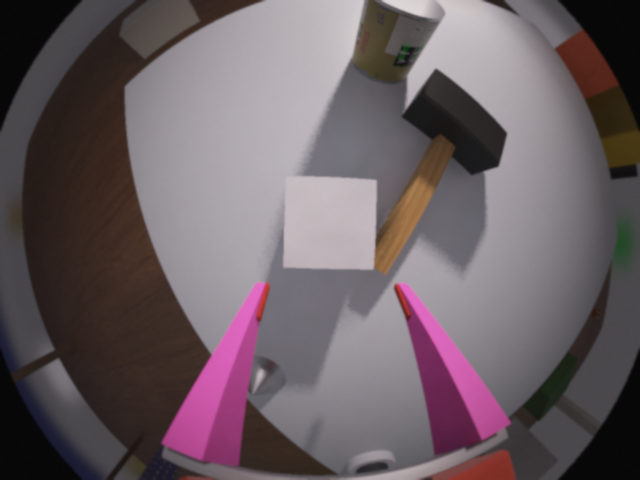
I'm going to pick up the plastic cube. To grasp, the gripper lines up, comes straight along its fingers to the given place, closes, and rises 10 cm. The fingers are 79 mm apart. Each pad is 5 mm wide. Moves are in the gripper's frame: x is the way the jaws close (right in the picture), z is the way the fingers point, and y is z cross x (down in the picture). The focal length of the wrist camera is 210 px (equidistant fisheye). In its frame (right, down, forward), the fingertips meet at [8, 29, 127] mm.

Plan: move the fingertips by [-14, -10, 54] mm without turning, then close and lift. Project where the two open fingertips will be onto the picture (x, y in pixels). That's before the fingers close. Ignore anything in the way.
[264, 232] and [360, 233]

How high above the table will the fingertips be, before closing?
32 mm

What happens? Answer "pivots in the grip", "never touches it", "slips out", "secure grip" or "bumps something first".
bumps something first

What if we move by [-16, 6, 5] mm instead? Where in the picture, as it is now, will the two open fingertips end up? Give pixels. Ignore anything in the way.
[249, 286] and [367, 288]

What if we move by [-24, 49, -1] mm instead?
[248, 330] and [349, 333]
